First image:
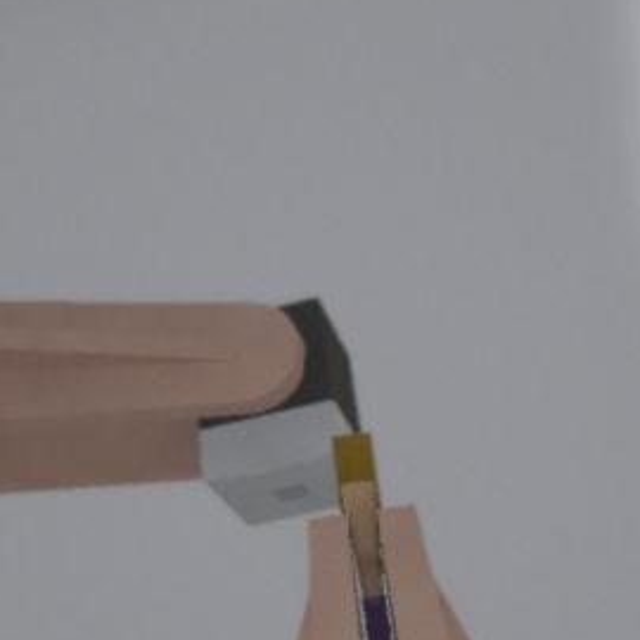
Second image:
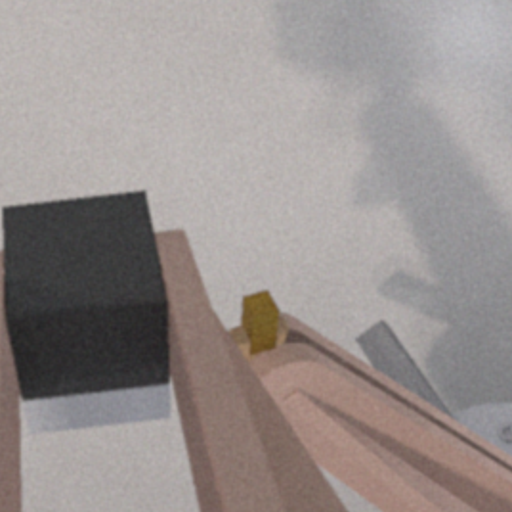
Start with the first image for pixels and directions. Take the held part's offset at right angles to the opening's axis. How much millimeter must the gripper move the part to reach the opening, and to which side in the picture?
8.0 mm to the left

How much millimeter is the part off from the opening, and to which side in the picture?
8.0 mm to the right

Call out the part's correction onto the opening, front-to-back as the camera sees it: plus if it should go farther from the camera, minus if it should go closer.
+29.3 mm

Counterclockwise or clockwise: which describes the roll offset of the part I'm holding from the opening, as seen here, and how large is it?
Clockwise, 10°.

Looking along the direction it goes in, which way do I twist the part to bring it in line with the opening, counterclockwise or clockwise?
Twist it 10° counterclockwise.
